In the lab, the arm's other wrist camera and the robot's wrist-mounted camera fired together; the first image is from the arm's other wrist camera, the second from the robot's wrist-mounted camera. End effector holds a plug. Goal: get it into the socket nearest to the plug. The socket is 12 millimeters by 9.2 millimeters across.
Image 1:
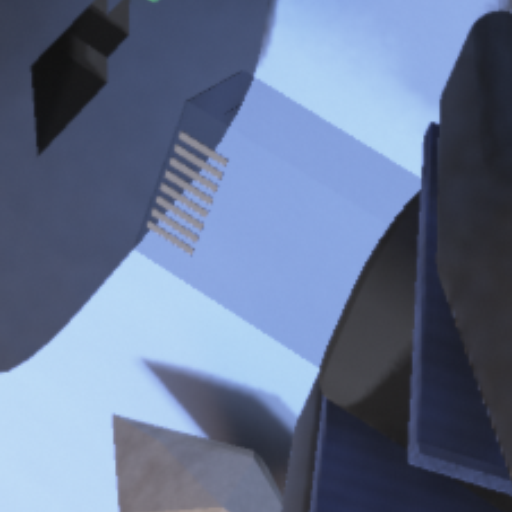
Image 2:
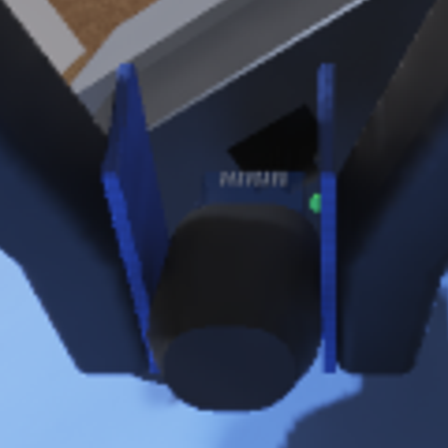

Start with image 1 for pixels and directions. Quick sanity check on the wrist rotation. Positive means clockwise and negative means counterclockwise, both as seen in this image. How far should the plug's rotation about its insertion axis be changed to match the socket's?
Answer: -32°

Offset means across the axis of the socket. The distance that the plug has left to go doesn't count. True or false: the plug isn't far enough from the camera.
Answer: False

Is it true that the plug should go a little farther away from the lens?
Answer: No

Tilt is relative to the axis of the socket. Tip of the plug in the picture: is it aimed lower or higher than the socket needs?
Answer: lower

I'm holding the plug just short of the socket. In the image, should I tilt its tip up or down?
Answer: Up

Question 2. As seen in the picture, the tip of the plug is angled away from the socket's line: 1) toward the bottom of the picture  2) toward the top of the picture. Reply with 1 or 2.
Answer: 1

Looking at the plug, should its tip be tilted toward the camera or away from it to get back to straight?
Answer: toward
